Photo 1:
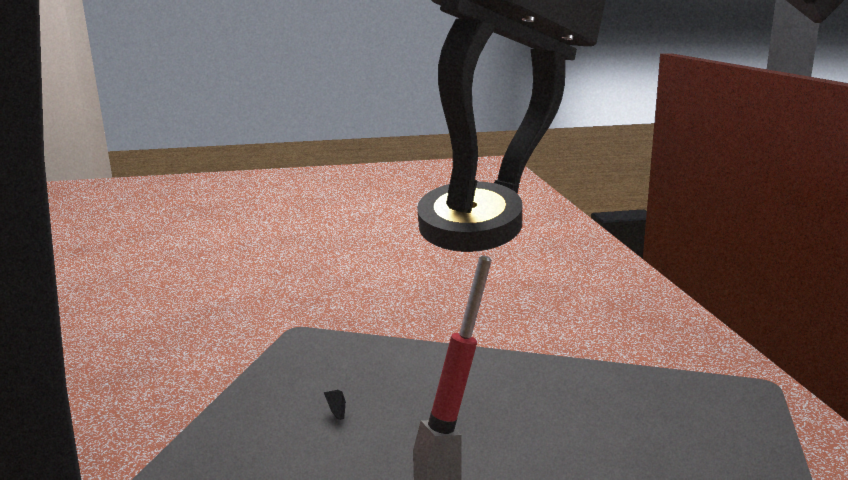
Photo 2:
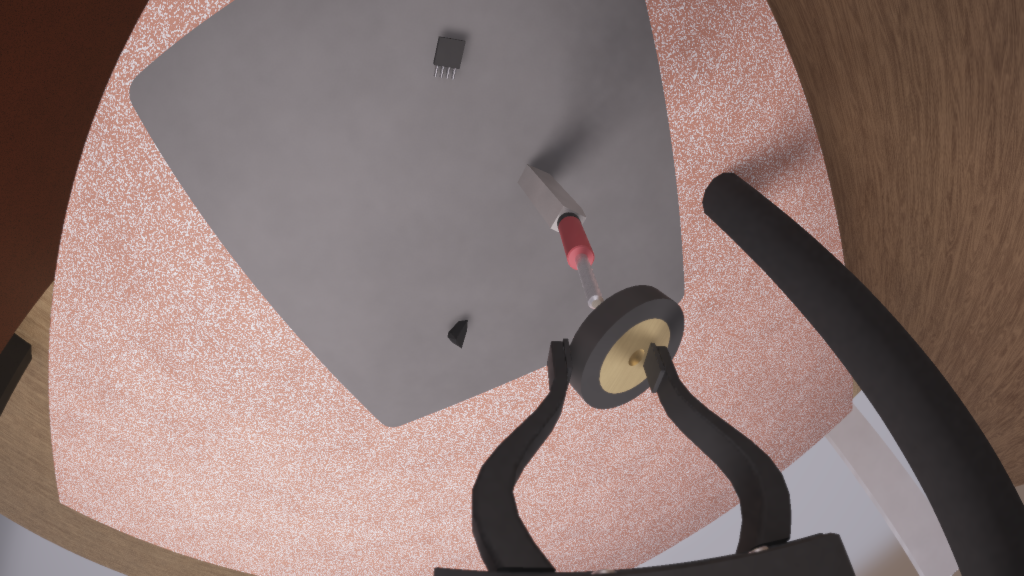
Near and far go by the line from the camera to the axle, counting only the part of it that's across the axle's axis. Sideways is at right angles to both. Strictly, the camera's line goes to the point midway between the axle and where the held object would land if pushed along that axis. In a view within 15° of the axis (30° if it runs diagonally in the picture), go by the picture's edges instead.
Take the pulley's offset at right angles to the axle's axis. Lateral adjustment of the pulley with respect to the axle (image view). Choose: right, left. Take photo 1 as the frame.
Right

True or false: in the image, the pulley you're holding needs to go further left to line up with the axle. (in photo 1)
False

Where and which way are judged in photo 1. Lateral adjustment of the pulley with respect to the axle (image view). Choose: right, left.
Right

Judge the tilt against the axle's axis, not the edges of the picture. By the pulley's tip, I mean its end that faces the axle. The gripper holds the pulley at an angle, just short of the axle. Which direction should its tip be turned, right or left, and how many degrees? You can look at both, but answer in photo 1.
Left, 14 degrees

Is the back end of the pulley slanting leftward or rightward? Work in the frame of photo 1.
It slants leftward.

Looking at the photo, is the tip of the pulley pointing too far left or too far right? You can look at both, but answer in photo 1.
It's pointing too far right.

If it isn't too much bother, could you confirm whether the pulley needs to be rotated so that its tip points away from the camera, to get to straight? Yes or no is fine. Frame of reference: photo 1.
No

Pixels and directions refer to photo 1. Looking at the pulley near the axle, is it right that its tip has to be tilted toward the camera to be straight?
Yes

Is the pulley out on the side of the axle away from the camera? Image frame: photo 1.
No
